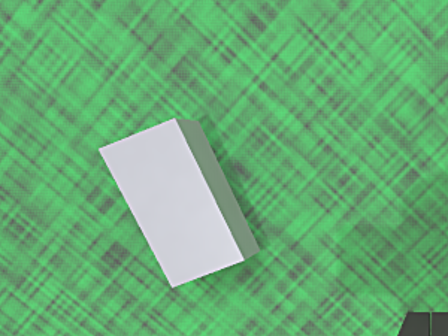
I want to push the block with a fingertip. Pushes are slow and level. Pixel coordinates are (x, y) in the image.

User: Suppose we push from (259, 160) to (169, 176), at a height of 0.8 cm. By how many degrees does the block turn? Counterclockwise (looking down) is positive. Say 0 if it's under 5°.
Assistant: 37
